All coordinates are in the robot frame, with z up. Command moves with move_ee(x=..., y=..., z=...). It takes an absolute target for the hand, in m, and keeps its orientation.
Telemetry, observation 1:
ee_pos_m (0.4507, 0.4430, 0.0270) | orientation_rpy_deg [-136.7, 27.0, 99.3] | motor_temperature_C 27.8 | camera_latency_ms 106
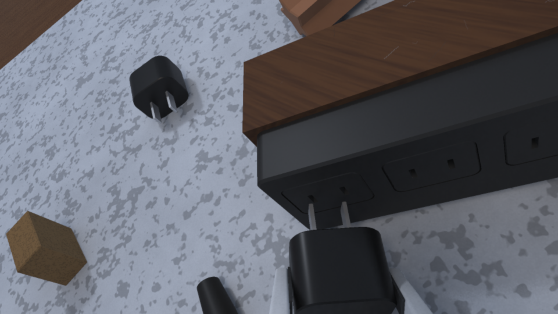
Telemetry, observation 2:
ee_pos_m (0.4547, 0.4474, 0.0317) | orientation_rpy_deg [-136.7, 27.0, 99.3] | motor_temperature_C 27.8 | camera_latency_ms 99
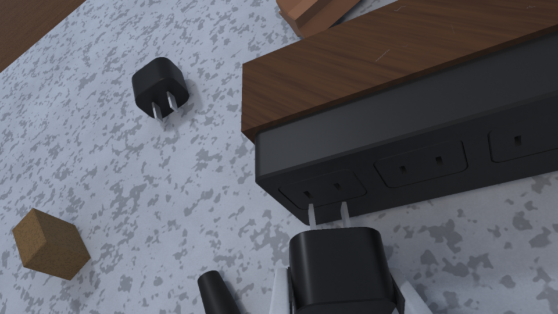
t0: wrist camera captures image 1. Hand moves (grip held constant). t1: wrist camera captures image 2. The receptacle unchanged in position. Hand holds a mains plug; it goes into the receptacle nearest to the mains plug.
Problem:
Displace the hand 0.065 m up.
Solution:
move_ee(x=0.4547, y=0.4474, z=0.0967)

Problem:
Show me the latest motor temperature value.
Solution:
27.8 C
